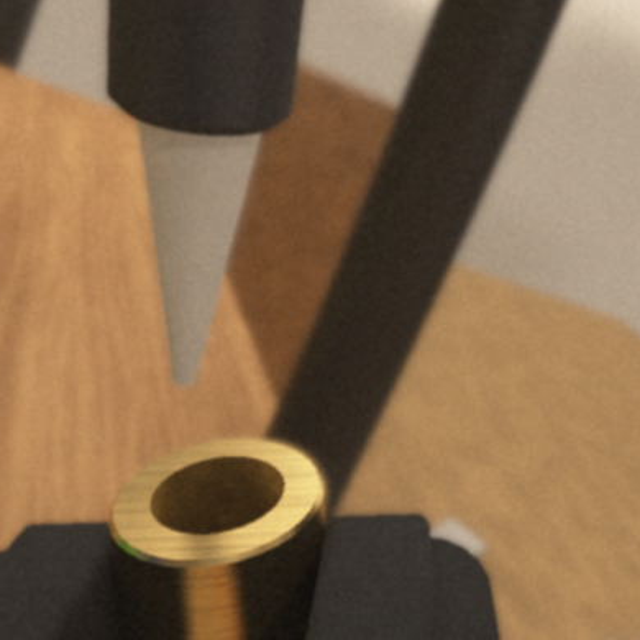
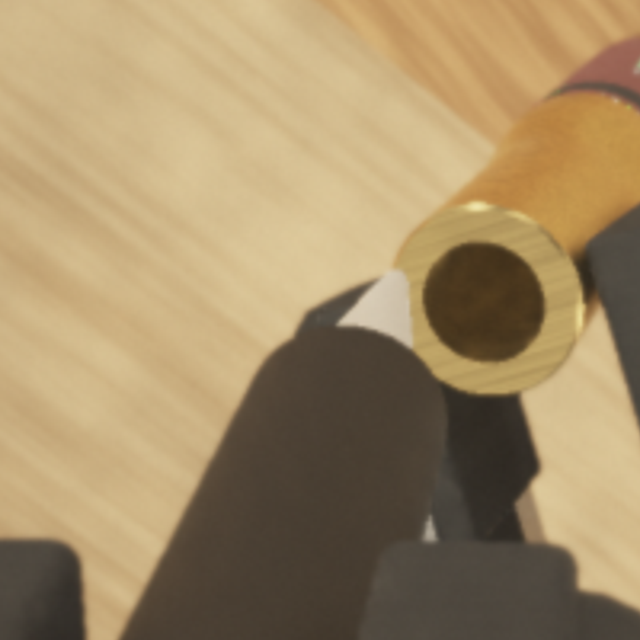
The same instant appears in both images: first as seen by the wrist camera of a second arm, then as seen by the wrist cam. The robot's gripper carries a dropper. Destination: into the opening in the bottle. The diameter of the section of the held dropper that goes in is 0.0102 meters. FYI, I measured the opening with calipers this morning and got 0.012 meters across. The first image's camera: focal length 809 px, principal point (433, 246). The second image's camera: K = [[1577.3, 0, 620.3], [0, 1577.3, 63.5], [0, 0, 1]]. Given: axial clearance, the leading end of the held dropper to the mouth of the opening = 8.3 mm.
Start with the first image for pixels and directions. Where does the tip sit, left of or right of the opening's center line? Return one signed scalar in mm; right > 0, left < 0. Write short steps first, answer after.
Tip at (184, 379), opening at (218, 492)
Gap along the axis ≈ 8.3 mm
Pushed straight in, it lands at (192, 456)
Its miss has a component of 22.3 px left
Scale that way ≈ 11.08 px/mm
Offset = 22.3 / 11.08 = 2.0 mm
Answer: -2.0
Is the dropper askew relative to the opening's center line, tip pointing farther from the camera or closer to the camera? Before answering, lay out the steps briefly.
If it were straight, the dropper would be seen about 64° from end-on
It's seen about 55° from end-on
Its back end leans 64 - 55 = 9° closer to the camera, so its tip points farther from the camera
Answer: Farther
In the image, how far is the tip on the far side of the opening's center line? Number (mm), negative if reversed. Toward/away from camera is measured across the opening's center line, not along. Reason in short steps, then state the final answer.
The first image: tip at (184, 379), opening at (218, 492)
The second image: tip at (395, 280), opening at (483, 302)
Let g be the gap along the axis, d the offset away from the first image's camera, and s the offset to the right in the first image
s ≈ -2.0 mm
In the first image it looks 10.8 mm out along the axis: 0.83 g + 0.56 d + 0.01 s = 10.8
In the second image it looks -7.2 mm across the axis (right is positive): -0.96 d + 0.27 s = -7.2
Solving: g = 8.4 mm, d = 6.9 mm
Answer: +6.9
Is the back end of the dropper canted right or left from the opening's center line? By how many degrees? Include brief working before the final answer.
Tip at (184, 379)
30 mm back along its center line: (204, 68)
If it were straight, that would be at (147, 56)
The difference has a component of 54.4 px right
At about 12.78 px/mm, that's 54.4 / 12.78 = 4.3 mm
Its back end leans asin(4.3 / 30) = 8° that way, so its tip points left
Answer: 8 degrees right
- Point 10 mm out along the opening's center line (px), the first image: (208, 394)
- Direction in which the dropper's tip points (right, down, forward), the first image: [-0.18, 0.90, 0.40]
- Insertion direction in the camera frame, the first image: [0.00, 0.95, 0.31]
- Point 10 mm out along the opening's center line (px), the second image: (451, 340)
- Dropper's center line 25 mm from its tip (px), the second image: (351, 404)
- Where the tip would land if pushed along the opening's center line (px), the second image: (425, 252)
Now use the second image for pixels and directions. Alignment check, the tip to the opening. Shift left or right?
Right
